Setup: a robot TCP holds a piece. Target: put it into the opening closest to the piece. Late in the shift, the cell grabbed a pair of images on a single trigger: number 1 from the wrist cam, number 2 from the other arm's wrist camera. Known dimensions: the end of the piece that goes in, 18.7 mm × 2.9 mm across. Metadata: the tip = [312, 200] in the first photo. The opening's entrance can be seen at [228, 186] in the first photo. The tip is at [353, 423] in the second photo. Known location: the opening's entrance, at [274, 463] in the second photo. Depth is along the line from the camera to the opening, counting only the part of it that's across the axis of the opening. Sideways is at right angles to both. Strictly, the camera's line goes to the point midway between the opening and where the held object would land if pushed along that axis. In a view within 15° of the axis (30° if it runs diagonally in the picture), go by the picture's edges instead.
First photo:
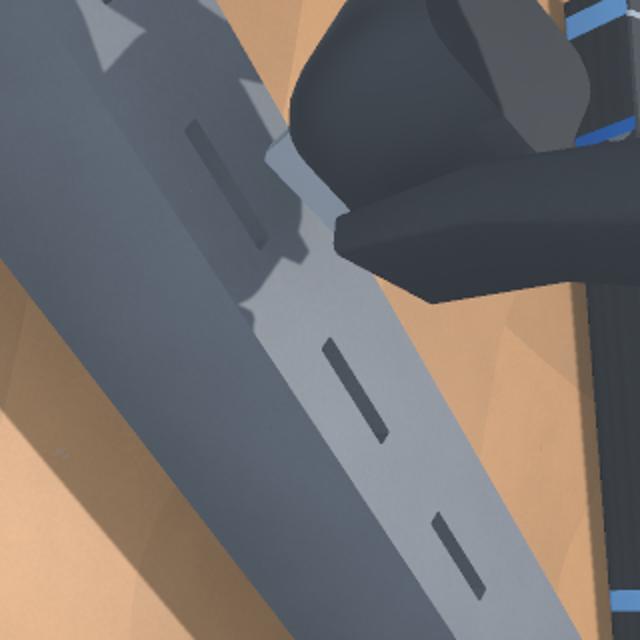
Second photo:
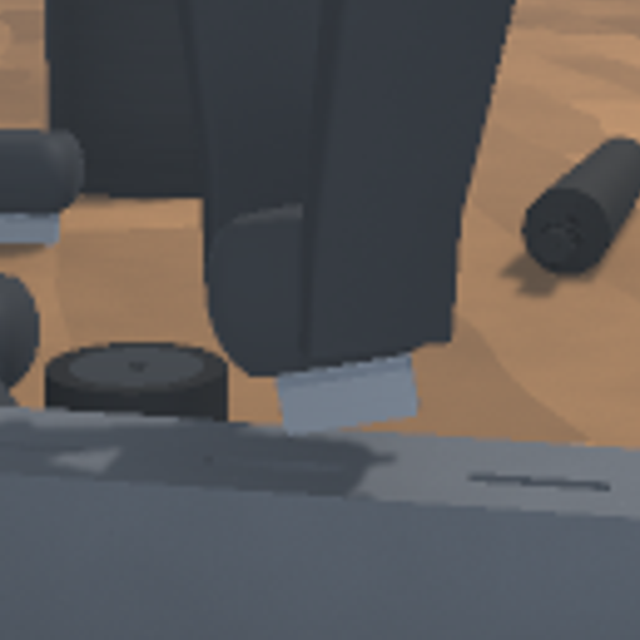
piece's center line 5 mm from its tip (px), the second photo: [346, 388]
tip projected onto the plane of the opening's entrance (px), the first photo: [289, 210]
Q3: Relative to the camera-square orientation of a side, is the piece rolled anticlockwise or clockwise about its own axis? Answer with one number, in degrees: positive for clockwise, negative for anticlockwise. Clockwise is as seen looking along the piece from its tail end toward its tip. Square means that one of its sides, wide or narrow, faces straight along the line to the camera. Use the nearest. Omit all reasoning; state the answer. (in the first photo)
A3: -15
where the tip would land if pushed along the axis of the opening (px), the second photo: [352, 449]
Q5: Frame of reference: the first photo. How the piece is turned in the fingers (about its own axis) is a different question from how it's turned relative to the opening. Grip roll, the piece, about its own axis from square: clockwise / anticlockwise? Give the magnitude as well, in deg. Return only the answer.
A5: clockwise, 30°
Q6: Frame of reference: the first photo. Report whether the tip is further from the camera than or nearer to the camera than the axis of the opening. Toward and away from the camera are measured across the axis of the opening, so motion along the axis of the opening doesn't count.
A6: further
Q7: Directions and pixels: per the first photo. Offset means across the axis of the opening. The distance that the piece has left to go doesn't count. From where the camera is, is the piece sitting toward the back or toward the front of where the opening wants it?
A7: back
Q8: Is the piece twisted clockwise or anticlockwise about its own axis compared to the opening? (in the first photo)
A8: anticlockwise
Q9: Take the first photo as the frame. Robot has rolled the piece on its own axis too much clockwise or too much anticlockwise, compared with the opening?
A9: anticlockwise
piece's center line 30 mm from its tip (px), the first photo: [510, 47]
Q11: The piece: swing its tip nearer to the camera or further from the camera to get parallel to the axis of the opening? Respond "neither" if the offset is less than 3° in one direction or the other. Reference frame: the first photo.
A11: neither
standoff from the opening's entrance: 3.8 mm
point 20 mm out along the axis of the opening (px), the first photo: [357, 123]
